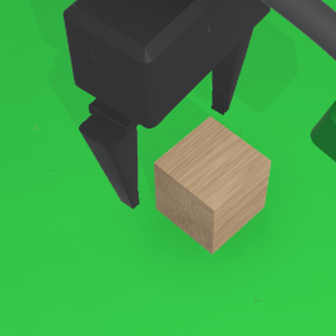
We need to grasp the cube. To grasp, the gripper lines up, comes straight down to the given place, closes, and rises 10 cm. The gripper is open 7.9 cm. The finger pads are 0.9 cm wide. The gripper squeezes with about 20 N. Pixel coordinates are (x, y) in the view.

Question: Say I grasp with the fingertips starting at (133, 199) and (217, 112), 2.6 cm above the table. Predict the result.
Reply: It slips out as the fingers close.
